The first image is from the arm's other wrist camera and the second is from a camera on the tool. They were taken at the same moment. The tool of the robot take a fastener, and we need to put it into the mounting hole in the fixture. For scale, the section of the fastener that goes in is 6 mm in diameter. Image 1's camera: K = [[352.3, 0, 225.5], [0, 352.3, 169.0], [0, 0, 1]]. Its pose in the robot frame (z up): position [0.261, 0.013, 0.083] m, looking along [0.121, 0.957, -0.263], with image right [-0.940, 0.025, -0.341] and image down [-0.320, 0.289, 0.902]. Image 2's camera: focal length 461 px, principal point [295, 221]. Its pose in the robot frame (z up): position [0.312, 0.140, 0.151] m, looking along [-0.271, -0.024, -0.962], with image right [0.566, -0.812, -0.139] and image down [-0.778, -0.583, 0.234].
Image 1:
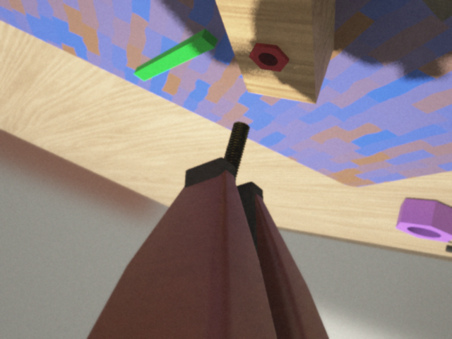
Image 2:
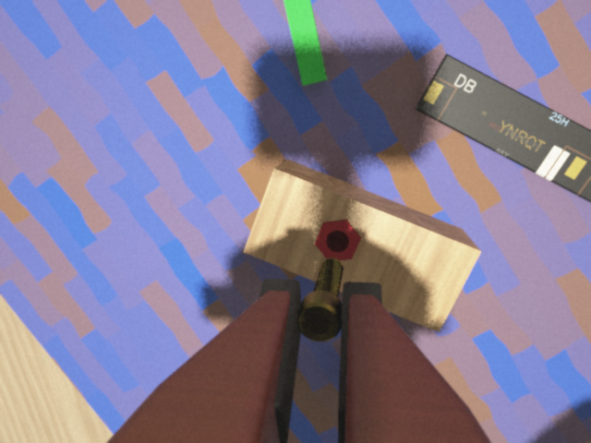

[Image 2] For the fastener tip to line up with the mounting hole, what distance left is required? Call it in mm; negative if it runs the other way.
0

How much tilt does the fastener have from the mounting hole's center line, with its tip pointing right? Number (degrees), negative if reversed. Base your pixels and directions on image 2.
1

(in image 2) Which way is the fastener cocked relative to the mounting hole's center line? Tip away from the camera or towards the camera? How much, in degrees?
Towards, 5°

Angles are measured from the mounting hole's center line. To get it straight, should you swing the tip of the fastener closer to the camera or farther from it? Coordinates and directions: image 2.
farther
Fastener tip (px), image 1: [241, 125]
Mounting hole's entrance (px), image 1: [268, 59]
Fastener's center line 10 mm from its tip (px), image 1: [234, 152]
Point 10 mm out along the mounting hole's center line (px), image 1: [259, 83]
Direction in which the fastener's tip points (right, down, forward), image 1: [0.26, -0.92, 0.29]
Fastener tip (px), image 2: [332, 267]
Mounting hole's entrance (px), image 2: [337, 241]
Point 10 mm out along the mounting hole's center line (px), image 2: [335, 250]
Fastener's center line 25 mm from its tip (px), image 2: [320, 315]
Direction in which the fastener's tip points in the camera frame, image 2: [0.17, -0.31, 0.93]
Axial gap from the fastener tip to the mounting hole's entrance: 27 mm
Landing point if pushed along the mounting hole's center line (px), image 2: [337, 239]
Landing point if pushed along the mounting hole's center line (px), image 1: [266, 59]
